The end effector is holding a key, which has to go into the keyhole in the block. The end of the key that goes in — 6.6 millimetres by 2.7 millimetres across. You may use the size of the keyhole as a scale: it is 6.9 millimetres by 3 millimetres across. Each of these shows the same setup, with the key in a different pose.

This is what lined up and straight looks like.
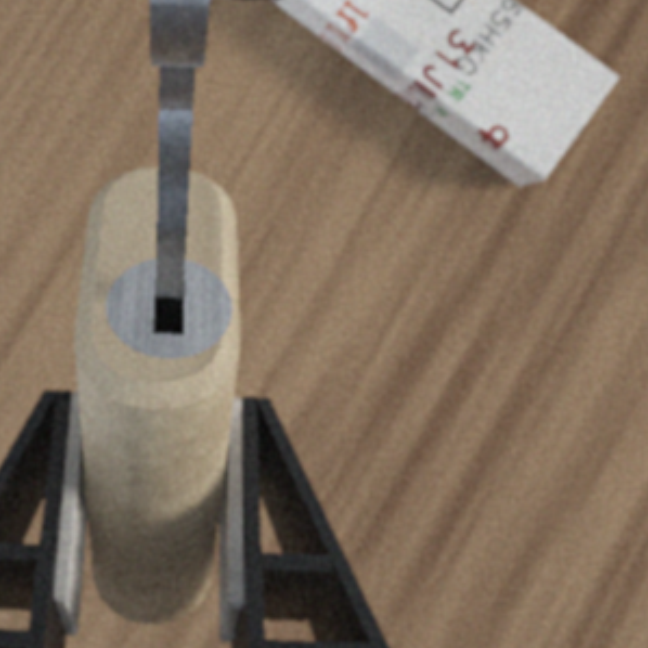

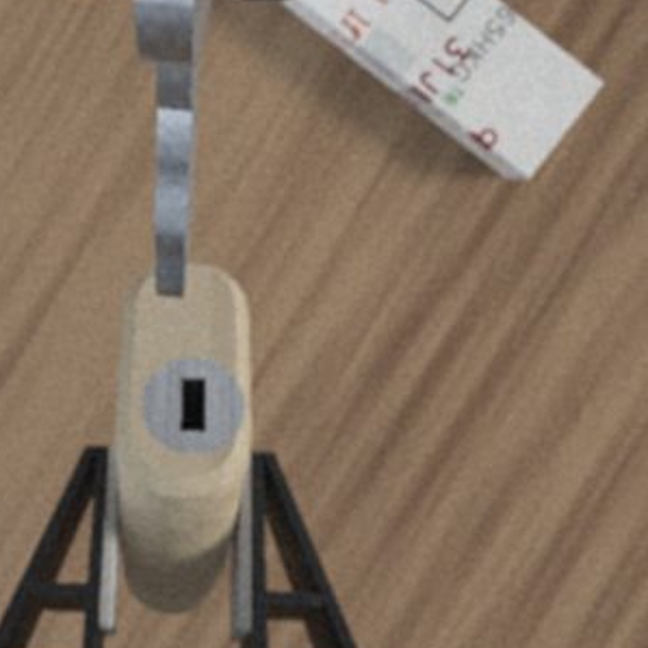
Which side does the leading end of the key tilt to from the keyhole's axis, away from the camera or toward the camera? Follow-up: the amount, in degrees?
toward, 7°
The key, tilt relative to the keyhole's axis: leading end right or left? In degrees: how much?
0°
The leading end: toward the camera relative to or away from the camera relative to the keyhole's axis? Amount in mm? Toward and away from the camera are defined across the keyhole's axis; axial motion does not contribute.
toward, 1.3 mm
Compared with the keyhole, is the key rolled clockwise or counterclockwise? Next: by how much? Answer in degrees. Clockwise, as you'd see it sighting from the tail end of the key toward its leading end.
clockwise, 6°
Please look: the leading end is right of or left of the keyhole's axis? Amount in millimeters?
left, 3.2 mm
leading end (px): [171, 289]
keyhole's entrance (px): [193, 404]

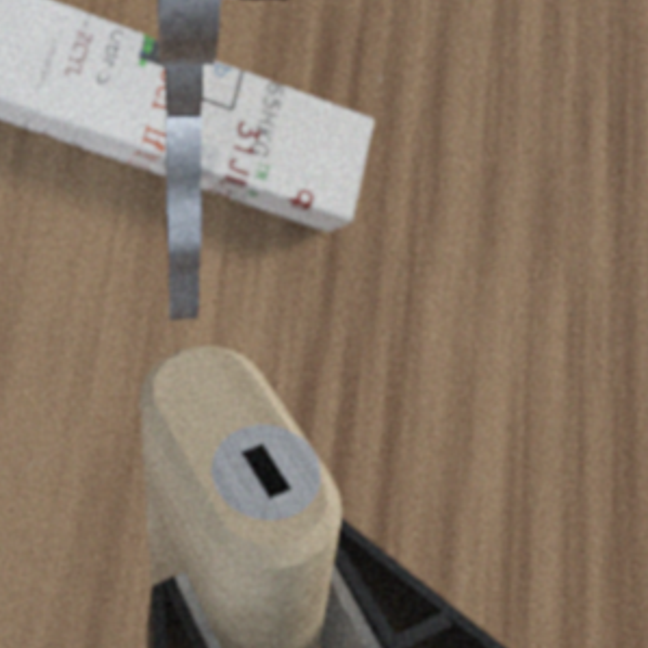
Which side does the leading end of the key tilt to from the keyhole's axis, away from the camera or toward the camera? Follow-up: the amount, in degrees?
0°
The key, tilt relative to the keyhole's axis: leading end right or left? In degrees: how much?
0°
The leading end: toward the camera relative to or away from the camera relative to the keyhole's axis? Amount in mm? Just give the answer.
toward, 2.7 mm
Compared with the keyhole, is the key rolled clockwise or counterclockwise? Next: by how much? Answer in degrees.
clockwise, 23°
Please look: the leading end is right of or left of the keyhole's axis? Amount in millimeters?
left, 9.1 mm
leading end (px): [183, 312]
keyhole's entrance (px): [266, 470]

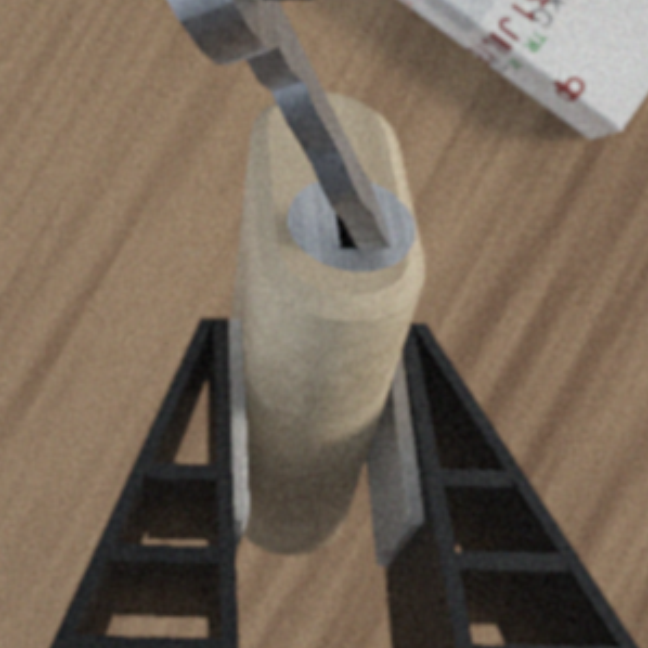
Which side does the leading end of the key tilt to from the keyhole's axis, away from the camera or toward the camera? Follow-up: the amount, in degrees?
away, 12°
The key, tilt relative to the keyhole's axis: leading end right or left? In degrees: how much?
right, 25°
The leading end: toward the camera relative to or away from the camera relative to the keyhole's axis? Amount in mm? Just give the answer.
toward, 2.5 mm
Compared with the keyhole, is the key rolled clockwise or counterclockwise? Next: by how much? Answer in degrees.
clockwise, 1°
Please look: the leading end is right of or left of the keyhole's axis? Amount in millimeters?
right, 2.7 mm
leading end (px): [375, 242]
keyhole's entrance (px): [351, 223]

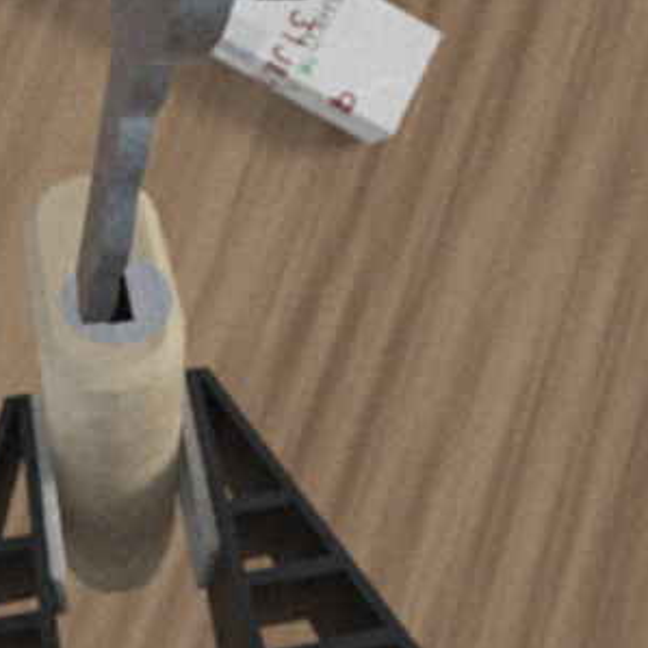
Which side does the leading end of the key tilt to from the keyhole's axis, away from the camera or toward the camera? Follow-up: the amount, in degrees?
toward, 5°
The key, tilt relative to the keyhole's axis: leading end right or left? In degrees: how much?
left, 9°
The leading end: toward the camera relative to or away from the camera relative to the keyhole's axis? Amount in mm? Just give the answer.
toward, 11.7 mm
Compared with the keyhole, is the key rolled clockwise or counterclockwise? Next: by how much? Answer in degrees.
counterclockwise, 4°
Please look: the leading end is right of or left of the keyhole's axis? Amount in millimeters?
left, 2.4 mm
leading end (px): [93, 315]
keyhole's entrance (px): [116, 298]

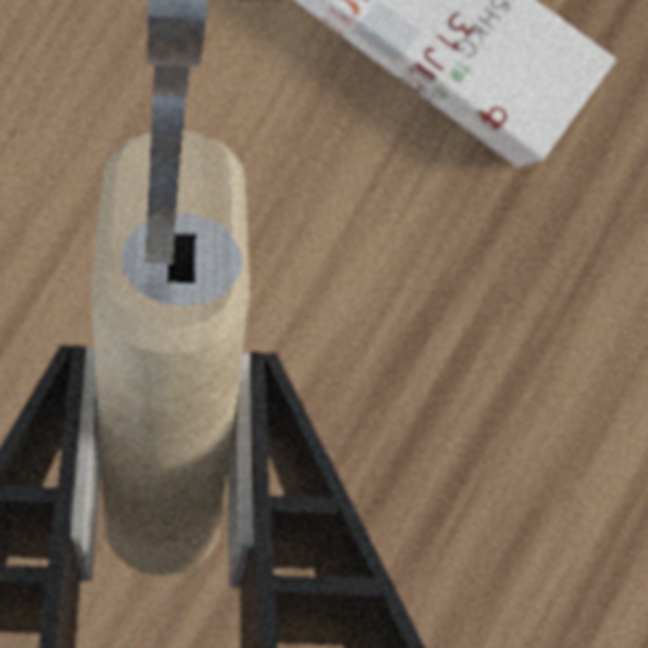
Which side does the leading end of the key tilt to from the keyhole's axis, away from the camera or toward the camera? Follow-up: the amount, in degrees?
away, 6°
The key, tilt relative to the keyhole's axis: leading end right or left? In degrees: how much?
left, 2°
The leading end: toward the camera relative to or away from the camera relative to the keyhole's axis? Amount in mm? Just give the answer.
toward, 2.0 mm
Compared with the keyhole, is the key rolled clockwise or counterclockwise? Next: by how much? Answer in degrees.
0°
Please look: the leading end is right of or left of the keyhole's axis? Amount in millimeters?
left, 2.4 mm
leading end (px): [158, 255]
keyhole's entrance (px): [181, 257]

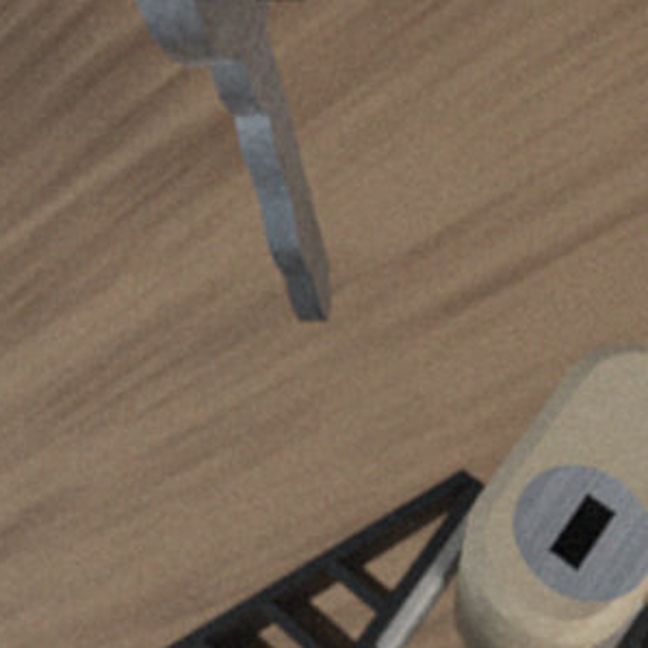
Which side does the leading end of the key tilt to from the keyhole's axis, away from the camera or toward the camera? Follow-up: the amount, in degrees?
toward, 19°
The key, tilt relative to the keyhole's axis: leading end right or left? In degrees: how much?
right, 9°
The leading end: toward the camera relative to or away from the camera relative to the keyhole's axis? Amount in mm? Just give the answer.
away, 11.2 mm
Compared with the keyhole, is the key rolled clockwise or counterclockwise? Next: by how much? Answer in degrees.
counterclockwise, 30°
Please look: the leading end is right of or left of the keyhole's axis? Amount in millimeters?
left, 25.4 mm
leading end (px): [315, 313]
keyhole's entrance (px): [582, 531]

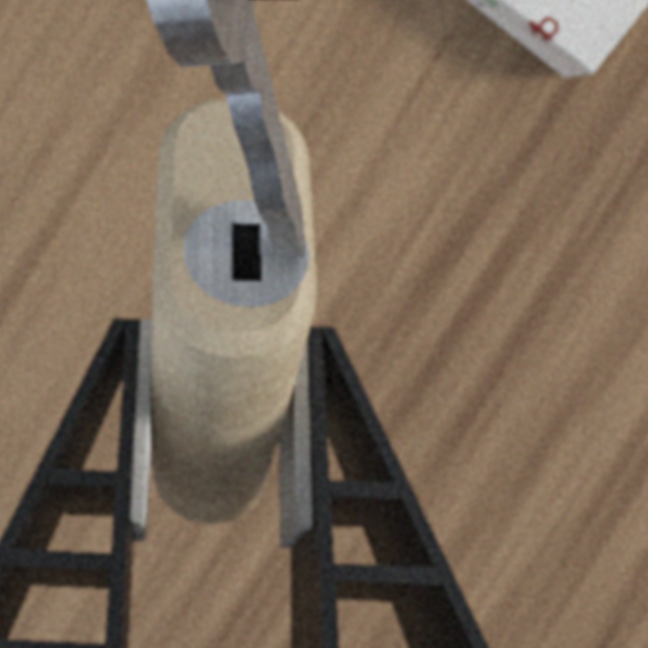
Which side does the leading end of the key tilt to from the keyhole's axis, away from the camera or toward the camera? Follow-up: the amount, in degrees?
0°
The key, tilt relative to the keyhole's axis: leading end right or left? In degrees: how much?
right, 16°
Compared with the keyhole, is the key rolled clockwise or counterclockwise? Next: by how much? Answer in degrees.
clockwise, 5°
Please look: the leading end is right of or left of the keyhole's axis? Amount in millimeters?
right, 4.4 mm
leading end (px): [291, 250]
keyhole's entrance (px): [246, 251]
